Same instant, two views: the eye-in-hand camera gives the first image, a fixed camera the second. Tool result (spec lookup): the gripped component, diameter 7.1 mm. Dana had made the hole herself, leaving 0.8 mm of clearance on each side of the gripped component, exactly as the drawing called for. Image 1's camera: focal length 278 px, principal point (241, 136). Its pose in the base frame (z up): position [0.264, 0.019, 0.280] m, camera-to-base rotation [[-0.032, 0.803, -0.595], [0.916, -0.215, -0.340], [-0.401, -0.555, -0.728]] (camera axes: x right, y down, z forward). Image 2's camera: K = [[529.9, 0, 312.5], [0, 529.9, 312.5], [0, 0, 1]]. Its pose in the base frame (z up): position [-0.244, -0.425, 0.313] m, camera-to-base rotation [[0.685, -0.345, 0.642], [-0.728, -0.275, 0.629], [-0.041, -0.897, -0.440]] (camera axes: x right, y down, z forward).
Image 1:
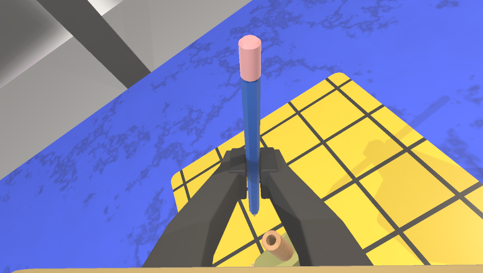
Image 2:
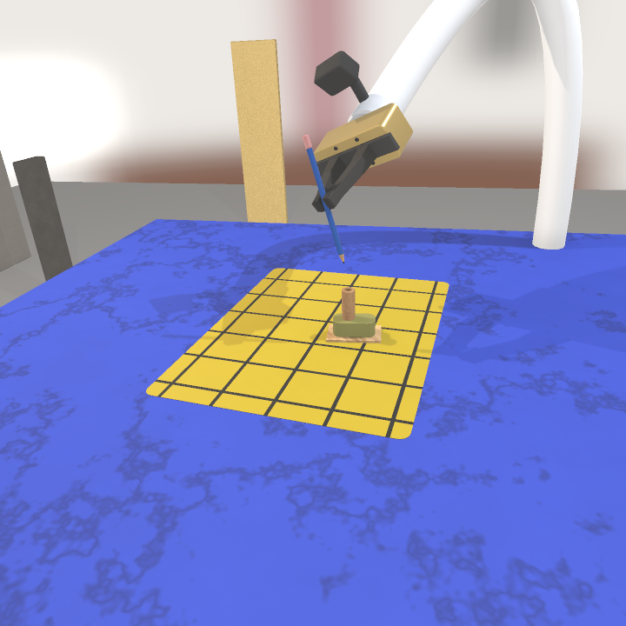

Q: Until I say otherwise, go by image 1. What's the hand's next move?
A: Tilt the gripped component's back end 21 degrees to the left, pivoting on its leading end. Shift the gripped component 8 mm toward the bottom of the picture. Then guide it straight in.
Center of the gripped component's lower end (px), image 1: (254, 216)
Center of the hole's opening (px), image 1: (271, 240)
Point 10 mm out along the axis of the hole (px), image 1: (266, 236)
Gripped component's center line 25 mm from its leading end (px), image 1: (254, 202)
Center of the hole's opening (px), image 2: (348, 289)
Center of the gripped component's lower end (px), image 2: (344, 263)
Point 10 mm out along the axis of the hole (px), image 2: (348, 281)
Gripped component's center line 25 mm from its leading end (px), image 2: (337, 243)
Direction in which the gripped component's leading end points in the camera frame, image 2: [0.30, 0.94, 0.19]
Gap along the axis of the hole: 35 mm
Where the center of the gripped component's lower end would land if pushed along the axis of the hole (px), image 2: (344, 291)
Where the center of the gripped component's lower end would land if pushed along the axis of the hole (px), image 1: (269, 230)
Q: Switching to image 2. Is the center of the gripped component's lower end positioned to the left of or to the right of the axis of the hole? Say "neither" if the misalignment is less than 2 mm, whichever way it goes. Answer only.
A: Left
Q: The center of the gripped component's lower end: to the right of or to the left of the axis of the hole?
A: Left
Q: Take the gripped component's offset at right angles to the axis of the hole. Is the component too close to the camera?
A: Yes.
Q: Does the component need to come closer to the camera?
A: No.
